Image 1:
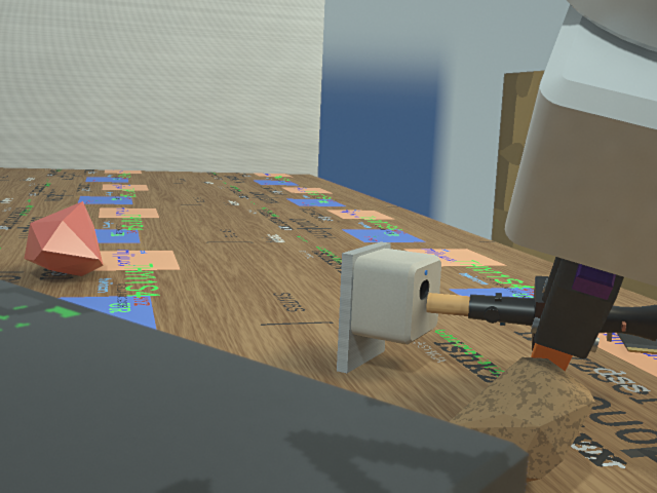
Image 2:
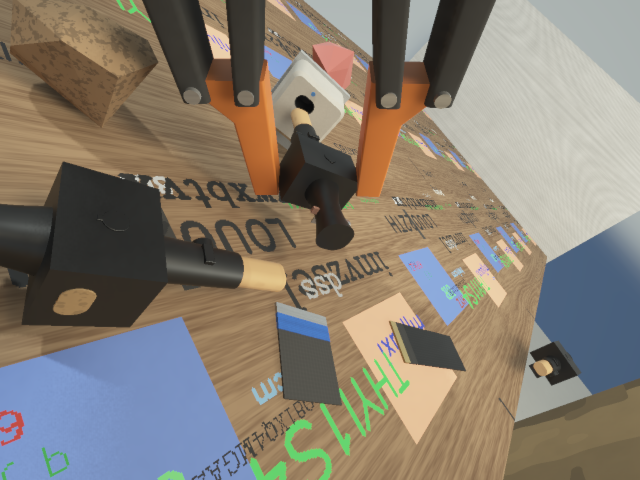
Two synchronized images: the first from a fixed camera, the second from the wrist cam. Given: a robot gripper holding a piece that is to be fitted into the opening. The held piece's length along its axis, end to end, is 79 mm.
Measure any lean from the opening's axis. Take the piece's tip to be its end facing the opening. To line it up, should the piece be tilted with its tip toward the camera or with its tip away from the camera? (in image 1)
Tilt it 15° with its tip away from the camera.
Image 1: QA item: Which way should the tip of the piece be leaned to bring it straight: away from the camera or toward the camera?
The tip should be leaned 15° away from the camera.
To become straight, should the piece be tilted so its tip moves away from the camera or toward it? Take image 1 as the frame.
It should be tilted so its tip moves away from the camera.
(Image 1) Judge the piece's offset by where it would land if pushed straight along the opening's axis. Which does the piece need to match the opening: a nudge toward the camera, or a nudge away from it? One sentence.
It needs a nudge toward the camera.
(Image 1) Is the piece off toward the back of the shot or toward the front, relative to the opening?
Toward the back
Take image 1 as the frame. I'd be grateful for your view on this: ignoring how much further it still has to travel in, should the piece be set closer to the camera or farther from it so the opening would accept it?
closer
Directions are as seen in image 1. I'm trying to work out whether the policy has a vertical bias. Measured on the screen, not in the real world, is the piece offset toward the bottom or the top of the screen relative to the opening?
Bottom
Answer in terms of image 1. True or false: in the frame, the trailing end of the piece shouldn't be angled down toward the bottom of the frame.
False
